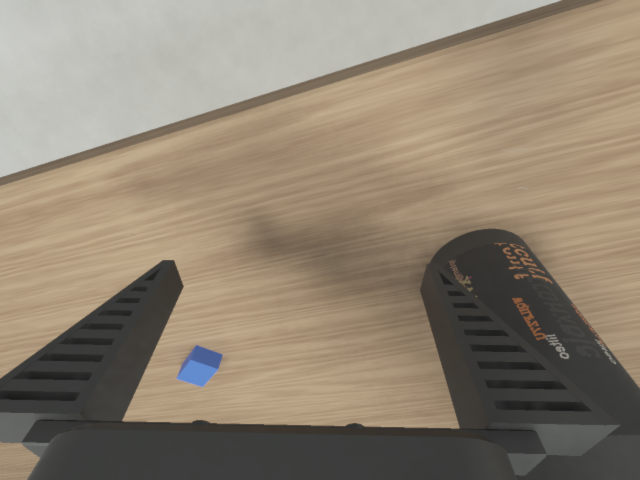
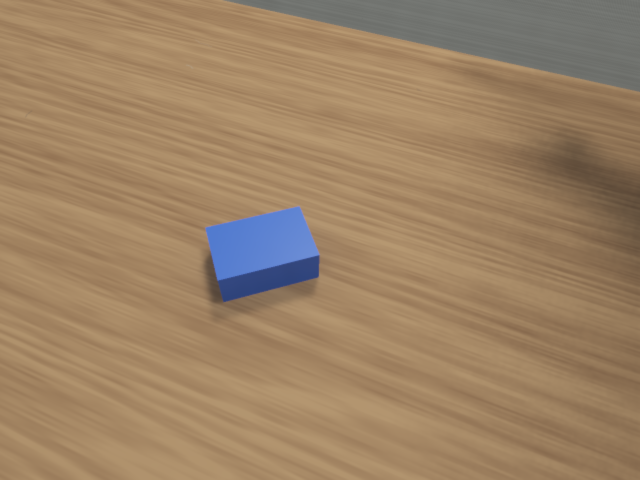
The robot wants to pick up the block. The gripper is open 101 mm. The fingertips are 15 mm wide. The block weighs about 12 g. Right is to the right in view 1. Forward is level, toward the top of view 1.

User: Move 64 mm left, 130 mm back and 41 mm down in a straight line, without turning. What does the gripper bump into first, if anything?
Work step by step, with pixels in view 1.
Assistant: Path of the gripper's tip: (300, 275) to (226, 361)
Height above the table: 69 mm to 29 mm
Nothing is in the way.
Answer: Nothing
